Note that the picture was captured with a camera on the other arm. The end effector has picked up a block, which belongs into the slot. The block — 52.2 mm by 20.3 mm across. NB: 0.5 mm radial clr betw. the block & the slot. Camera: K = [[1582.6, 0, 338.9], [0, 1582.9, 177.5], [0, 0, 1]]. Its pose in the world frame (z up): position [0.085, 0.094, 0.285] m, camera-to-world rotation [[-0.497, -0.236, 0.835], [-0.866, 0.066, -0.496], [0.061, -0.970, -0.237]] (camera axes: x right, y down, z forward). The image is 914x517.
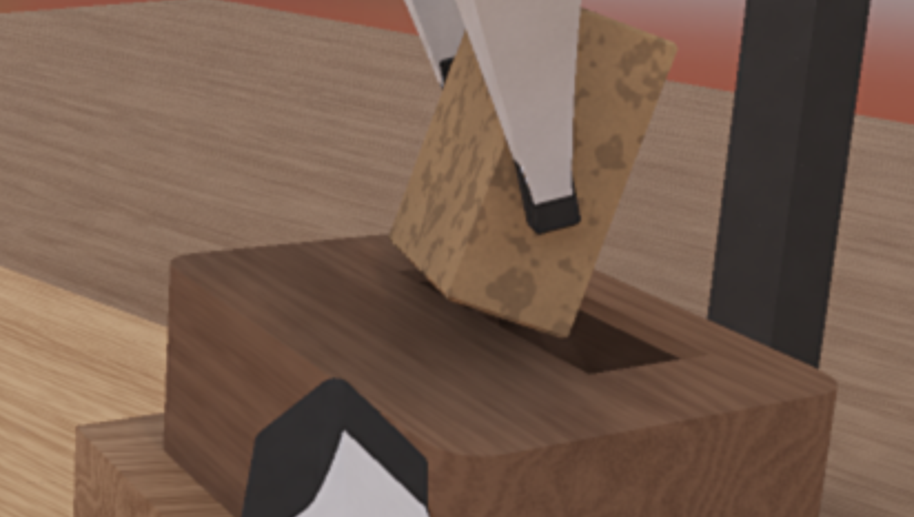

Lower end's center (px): (468, 285)
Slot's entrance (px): (543, 310)
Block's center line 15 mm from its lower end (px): (499, 203)
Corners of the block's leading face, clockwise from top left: (391, 241), (484, 274), (561, 338), (449, 300)
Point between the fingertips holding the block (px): (509, 176)
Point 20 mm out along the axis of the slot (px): (554, 201)
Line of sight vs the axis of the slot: 72°
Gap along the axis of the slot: 0.7 cm
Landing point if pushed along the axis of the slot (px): (465, 323)

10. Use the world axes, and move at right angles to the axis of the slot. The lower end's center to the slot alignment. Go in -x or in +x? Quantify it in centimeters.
0.1 cm +x

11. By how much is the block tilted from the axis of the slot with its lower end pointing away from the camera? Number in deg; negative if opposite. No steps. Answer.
-11

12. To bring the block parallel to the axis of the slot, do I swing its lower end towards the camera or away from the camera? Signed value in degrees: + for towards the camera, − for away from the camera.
-11

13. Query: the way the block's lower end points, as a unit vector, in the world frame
[0.02, 0.32, -0.95]

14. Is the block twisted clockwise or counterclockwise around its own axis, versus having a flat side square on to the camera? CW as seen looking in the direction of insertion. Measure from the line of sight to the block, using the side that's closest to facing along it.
Counterclockwise

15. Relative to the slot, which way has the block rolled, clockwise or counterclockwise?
Clockwise

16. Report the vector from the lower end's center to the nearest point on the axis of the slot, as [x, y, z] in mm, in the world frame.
[1.0, -17.4, 0.0]

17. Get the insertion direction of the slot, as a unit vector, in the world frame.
[0.00, 0.00, -1.00]

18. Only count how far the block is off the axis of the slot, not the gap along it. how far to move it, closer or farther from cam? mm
farther, 11 mm

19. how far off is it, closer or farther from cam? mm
closer, 11 mm

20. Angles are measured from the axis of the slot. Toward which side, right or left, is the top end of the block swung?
right

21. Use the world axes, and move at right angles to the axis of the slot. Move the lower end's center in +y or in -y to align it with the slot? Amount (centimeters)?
1.7 cm -y
